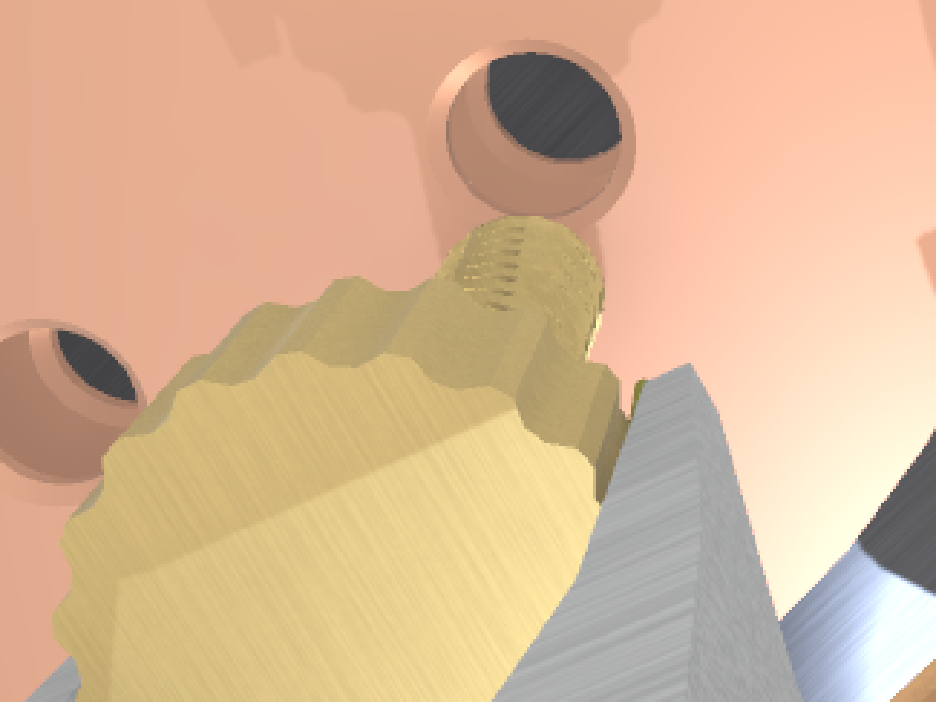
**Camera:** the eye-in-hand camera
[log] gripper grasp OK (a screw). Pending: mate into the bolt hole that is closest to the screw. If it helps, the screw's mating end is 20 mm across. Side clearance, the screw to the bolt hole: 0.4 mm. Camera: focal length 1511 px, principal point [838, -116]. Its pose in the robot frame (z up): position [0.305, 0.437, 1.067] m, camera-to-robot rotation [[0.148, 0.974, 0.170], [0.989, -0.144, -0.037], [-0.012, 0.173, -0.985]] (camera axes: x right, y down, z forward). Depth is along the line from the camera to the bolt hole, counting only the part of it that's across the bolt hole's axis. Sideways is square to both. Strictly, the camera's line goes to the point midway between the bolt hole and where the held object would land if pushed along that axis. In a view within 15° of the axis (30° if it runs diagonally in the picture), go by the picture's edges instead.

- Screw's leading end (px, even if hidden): [524, 289]
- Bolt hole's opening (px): [531, 141]
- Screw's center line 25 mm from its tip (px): [472, 395]
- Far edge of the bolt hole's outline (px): [491, 214]
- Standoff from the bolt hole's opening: 1.0 mm
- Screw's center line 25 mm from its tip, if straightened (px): [472, 395]
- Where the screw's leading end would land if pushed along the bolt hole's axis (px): [526, 285]
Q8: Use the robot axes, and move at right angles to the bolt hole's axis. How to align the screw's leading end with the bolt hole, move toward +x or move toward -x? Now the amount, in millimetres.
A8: 17.7 mm -x
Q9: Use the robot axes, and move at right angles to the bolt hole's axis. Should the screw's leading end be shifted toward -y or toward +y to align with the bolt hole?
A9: +y
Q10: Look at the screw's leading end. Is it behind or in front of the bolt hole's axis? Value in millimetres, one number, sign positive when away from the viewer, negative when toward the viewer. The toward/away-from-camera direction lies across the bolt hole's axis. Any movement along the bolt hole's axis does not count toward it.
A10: 16.4
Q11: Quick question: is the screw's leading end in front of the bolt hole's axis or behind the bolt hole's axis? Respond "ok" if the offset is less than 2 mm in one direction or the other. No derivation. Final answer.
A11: Behind
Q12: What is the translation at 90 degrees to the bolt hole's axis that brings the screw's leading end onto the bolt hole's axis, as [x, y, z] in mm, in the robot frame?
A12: [-17.7, 3.8, 0.0]
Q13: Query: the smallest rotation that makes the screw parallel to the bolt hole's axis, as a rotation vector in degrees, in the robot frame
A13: [0, 0, 0]
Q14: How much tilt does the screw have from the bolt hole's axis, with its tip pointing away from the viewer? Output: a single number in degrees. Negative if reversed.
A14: 0
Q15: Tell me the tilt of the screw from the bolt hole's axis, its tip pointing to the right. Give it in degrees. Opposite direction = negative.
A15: 0
